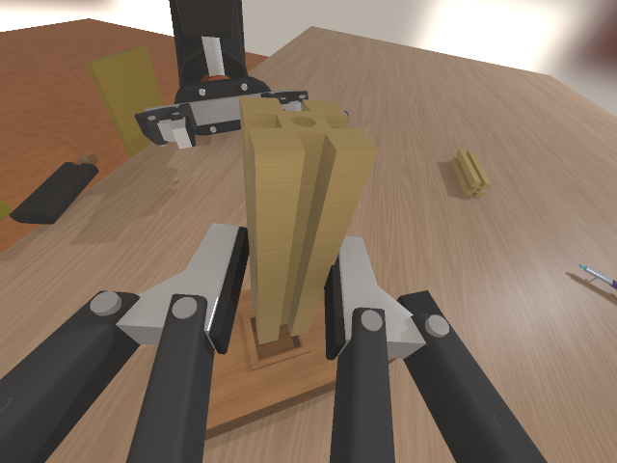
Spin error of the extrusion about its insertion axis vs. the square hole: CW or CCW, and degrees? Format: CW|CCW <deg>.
CW 3
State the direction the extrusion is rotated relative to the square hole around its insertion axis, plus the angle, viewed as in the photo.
clockwise, 3°
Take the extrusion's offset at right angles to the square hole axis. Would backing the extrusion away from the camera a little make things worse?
No
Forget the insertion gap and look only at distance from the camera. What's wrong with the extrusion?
Too close to the camera.
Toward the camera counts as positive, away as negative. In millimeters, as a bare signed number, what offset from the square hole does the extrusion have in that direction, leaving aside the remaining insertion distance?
2.9
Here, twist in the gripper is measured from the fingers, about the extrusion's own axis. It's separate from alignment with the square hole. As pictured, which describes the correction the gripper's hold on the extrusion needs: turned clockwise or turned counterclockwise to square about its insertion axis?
It needs to be turned clockwise.
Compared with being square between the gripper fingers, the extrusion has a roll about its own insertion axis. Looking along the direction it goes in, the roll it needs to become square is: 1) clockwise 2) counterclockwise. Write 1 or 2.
1
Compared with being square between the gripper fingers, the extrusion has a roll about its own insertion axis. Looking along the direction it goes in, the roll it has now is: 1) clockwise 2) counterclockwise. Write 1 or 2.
2
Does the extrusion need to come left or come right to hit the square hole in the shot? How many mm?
Left, 1.4 mm
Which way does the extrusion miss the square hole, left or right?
right
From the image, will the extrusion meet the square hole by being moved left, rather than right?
Yes
